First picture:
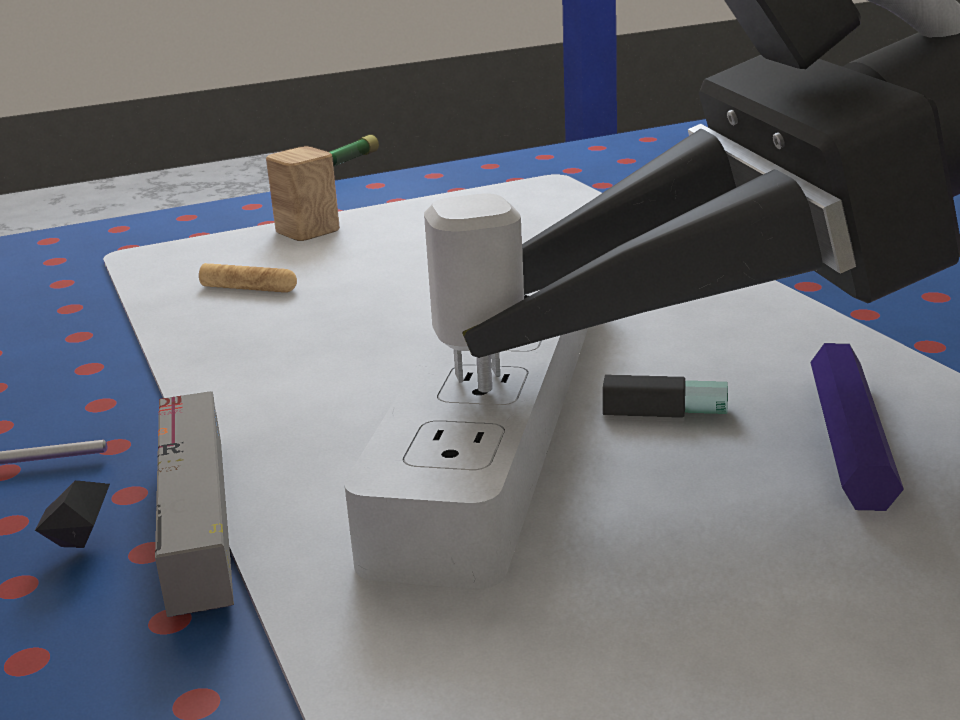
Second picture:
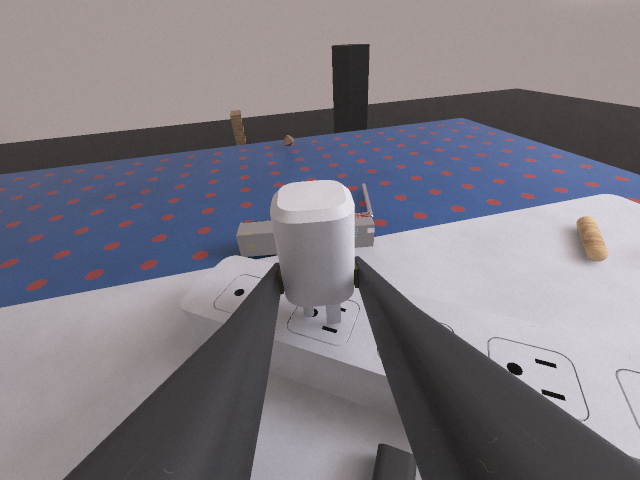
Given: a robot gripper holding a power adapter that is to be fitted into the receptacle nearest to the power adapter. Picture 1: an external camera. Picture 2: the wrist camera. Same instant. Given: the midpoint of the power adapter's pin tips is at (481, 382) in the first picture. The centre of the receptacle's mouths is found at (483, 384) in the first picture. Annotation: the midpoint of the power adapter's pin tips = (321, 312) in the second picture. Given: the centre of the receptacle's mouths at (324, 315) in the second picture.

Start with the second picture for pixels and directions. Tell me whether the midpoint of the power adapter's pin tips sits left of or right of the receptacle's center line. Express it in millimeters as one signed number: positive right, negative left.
-0.9
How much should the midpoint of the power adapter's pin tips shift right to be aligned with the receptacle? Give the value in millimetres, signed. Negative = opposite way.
0.9
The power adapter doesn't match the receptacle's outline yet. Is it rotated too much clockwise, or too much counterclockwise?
It's rotated too much counterclockwise.
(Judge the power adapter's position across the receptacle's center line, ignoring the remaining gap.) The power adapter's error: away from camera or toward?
Away from the camera.
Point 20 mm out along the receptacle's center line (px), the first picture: (480, 328)
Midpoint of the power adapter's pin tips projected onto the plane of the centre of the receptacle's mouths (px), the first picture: (481, 385)
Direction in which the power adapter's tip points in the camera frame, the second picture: [0.06, 0.82, 0.57]
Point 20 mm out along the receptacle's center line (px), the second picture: (321, 284)
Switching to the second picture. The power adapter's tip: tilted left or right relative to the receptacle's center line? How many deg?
0°
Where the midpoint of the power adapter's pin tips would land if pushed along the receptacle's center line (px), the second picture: (321, 314)
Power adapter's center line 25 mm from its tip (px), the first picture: (477, 313)
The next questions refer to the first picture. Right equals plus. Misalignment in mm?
-0.7 mm
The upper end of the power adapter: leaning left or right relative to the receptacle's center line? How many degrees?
0°
